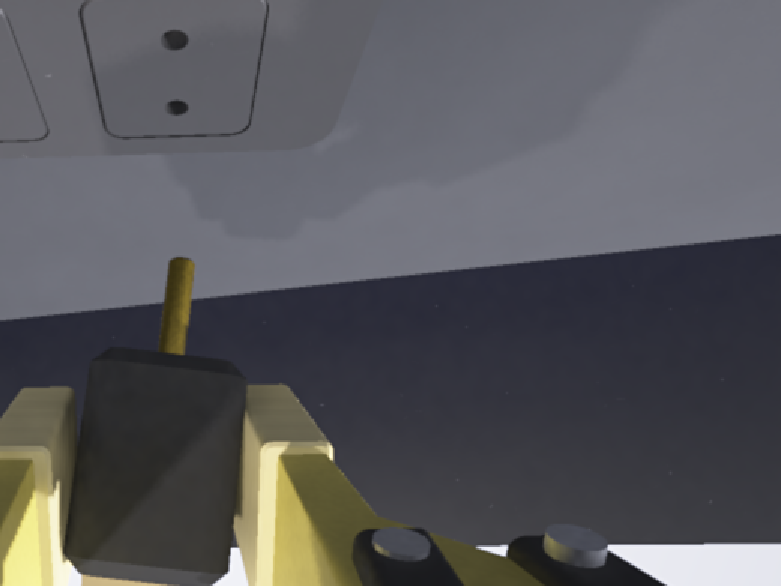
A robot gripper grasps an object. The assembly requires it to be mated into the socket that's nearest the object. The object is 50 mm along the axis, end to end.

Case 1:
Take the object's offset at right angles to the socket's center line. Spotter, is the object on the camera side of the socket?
No
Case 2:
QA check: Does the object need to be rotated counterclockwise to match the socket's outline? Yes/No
Yes
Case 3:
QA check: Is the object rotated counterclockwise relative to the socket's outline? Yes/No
No
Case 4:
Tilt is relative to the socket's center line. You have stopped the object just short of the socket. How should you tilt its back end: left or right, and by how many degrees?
Right, 8°
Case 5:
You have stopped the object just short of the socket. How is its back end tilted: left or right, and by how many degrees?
Left, 8°
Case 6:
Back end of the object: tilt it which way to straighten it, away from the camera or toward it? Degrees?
Toward the camera, 3°
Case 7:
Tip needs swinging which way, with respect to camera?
Away from the camera.
